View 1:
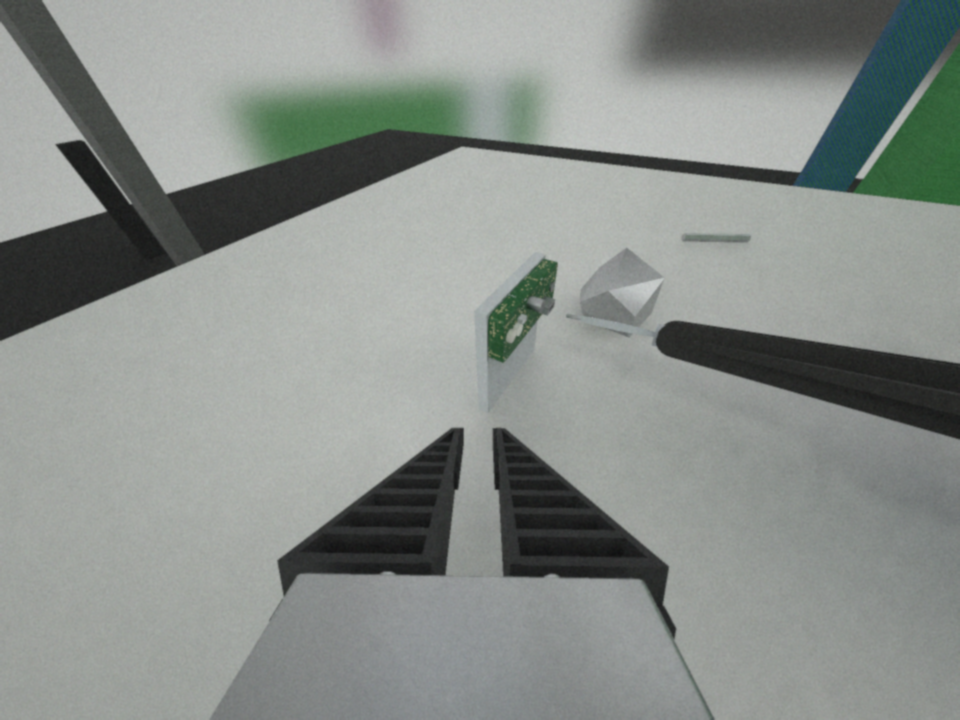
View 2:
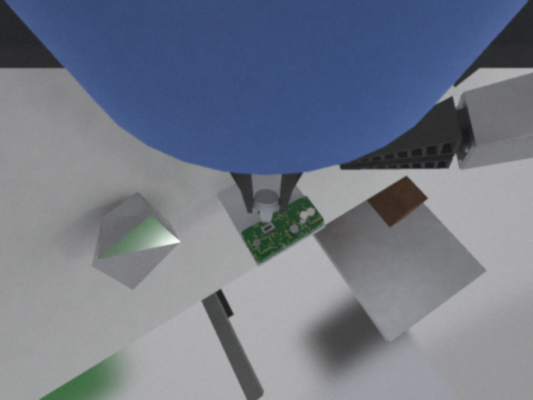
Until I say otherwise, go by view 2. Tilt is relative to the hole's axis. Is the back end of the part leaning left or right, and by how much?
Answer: Right, 2°
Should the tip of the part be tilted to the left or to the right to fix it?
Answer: The tip should be tilted to the right.
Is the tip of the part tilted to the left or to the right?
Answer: The tip is tilted to the left.
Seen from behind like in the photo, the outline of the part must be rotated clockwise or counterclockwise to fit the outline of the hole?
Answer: counterclockwise
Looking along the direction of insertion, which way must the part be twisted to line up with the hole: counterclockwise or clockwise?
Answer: counterclockwise
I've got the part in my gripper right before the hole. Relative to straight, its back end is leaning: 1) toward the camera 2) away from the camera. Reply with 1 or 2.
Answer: 1
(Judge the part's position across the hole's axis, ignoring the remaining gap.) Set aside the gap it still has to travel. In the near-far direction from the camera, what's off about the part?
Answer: It's too far from the camera.
